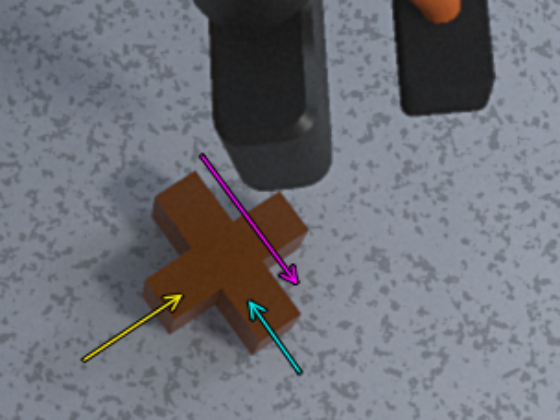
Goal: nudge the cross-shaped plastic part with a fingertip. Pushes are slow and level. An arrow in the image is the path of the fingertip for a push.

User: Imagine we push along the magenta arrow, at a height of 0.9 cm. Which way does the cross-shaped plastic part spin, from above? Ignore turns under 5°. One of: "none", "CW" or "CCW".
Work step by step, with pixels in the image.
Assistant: The push goes from (202, 156) to (295, 282).
In the image, it goes mostly down.
The center of mass is at (223, 263). Projected to the push's height, it's at (222, 267).
The push's line passes right of the center of mass.
Pushing down, right of the center of mass, turns it clockwise.
Answer: CW
